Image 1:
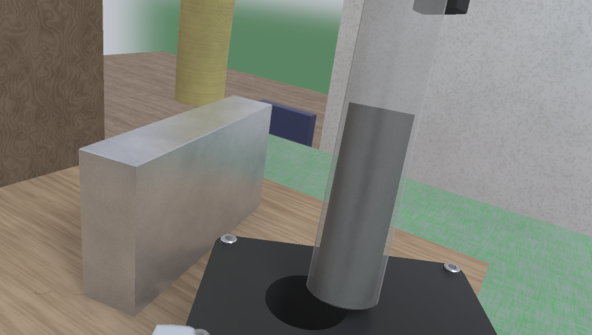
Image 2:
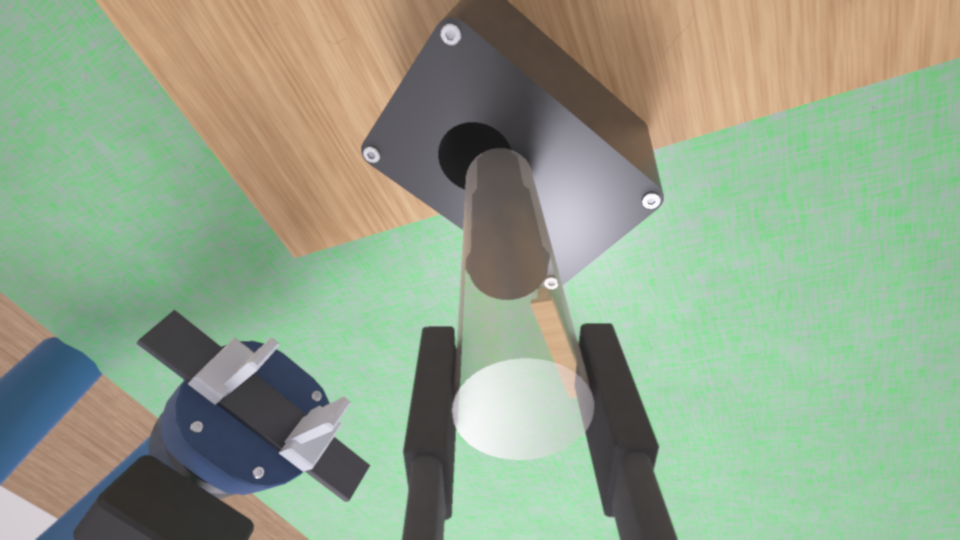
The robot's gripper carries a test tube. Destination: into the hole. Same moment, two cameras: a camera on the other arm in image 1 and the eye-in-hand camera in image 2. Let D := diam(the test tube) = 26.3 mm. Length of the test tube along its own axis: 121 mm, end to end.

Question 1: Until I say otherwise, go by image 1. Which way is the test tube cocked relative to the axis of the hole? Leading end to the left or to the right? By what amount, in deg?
1° left

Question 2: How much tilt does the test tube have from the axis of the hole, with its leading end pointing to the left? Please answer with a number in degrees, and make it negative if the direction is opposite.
1

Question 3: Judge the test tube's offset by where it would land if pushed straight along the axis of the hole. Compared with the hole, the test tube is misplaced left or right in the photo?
Right

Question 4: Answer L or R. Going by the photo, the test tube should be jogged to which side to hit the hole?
L

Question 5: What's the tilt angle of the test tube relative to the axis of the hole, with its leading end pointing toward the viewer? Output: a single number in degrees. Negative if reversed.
13

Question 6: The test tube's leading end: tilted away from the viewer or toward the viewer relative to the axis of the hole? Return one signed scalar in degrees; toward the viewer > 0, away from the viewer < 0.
13

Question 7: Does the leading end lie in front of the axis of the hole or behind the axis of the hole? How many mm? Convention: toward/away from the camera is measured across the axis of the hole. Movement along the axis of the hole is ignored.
2.8 mm behind

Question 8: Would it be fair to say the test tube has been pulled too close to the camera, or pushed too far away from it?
pushed
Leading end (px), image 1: (341, 293)
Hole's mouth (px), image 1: (306, 300)
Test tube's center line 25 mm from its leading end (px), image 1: (355, 227)
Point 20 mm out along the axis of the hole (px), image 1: (315, 253)
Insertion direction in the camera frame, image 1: [-0.14, 0.92, 0.36]
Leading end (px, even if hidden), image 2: (499, 180)
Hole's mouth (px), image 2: (475, 158)
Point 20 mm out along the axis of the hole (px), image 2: (465, 183)
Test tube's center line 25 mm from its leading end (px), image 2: (502, 205)
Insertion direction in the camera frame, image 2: [0.16, -0.62, 0.77]
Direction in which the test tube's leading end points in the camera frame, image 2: [0.00, -0.51, 0.86]
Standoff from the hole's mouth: 4.1 mm
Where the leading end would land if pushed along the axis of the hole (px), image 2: (500, 175)
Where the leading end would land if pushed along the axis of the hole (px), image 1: (339, 302)

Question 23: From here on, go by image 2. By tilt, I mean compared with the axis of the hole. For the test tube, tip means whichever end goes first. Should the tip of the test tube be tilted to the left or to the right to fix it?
The tip should be tilted to the right.

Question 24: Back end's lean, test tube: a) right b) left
a

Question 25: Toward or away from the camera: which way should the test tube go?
Toward the camera

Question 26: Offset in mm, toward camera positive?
-3.3 mm
